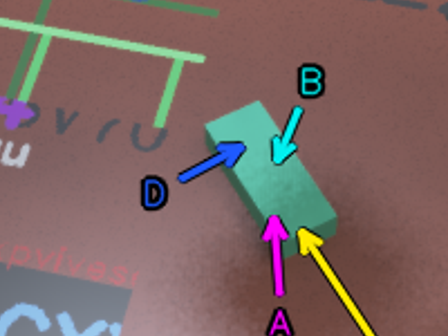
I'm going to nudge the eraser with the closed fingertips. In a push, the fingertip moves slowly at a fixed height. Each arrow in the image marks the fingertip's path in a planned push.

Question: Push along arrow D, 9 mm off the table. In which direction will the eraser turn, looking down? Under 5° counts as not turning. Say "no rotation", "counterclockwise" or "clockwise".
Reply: clockwise

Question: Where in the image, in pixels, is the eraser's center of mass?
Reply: [269, 179]

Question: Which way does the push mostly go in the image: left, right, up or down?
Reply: right

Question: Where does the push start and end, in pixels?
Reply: From [182, 178] to [240, 147]
